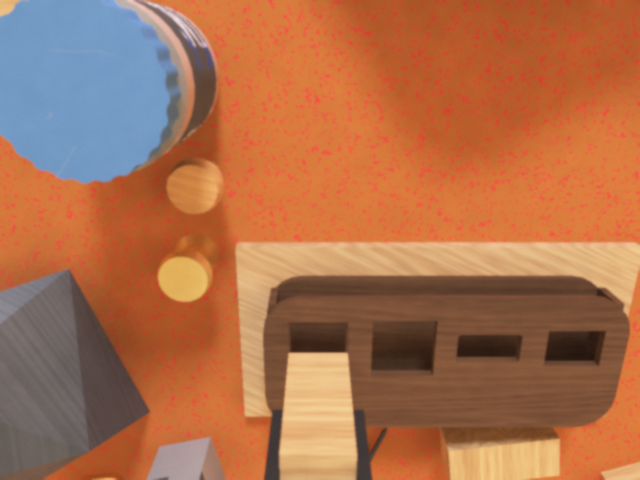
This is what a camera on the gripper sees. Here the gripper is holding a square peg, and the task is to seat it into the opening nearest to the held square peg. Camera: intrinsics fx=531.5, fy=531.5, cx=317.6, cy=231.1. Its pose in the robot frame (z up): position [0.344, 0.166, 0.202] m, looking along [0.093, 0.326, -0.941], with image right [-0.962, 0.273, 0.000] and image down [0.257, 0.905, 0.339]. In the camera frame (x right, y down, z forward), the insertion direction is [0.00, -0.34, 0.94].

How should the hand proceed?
It's lined up and straight, so push it straight in.
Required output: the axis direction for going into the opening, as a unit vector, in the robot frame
[0.00, 0.00, -1.00]
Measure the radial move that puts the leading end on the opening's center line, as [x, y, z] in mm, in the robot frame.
[-0.1, -0.3, 0.0]
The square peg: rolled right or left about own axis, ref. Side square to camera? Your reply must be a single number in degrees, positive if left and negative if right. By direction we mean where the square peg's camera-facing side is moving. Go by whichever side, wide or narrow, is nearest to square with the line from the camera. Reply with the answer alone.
0.0
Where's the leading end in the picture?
(318, 377)
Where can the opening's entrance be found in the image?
(318, 349)
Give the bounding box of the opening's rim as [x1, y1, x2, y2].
[289, 324, 346, 372]
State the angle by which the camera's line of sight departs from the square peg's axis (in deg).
35.7°
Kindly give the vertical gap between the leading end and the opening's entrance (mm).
18 mm
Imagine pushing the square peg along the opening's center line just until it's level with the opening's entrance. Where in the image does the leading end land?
(318, 349)
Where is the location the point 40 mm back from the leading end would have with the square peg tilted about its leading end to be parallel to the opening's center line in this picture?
(318, 464)
